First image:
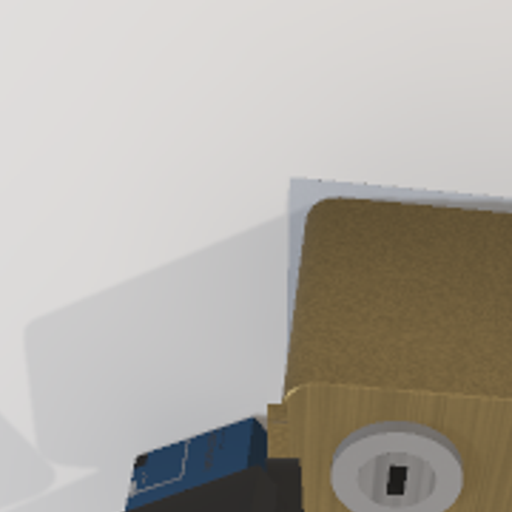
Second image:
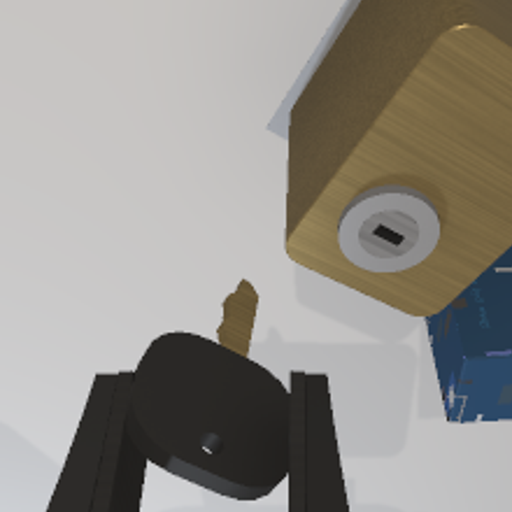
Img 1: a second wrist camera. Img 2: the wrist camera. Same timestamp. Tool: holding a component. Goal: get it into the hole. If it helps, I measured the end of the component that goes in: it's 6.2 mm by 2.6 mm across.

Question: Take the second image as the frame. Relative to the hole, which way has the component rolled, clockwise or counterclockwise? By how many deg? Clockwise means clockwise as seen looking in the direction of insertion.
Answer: 0°
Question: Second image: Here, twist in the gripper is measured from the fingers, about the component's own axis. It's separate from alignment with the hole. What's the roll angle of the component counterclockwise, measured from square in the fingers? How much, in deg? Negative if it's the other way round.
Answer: -31
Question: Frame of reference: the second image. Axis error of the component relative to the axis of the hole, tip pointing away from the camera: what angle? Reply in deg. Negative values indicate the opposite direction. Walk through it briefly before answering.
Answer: If it were straight, the component would be seen about 44° from end-on
It's seen about 35° from end-on
Its tail end leans 44 - 35 = 9° closer to the camera, so its tip points farther from the camera
So: 9
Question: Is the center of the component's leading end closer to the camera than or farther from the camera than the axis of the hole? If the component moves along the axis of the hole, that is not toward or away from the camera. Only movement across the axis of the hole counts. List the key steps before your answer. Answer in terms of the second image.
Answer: The second image: tip at (243, 285), hole at (388, 235)
The first image: tip at (276, 410), hole at (396, 480)
Let g be the gap along the axis, d the offset away from the second image's camera, and s the offset to the right in the second image
s ≈ -28.9 mm
In the second image it looks 6.2 mm out along the axis: 0.65 g + 0.75 d + 0.11 s = 6.2
In the first image it looks -16.1 mm across the axis (right is positive): -0.88 d + 0.47 s = -16.1
Solving: g = 11.1 mm, d = 2.9 mm
So: farther
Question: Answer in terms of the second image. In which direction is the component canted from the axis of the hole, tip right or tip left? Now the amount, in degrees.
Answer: right, 3°
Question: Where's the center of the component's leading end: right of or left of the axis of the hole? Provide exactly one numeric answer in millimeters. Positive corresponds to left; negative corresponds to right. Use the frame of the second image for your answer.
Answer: 28.9
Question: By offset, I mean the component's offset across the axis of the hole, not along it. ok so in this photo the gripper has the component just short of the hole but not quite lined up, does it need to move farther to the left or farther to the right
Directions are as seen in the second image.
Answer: farther to the right
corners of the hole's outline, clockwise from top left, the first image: (389, 465), (407, 466), (403, 495), (386, 494)
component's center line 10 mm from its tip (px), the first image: (278, 456)
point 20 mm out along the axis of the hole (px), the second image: (395, 306)
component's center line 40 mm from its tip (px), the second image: (211, 429)
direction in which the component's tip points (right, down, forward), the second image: [0.07, -0.67, 0.74]
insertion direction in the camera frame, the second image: [0.01, -0.79, 0.61]
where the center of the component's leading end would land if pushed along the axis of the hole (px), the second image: (246, 247)
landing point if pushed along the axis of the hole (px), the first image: (284, 354)
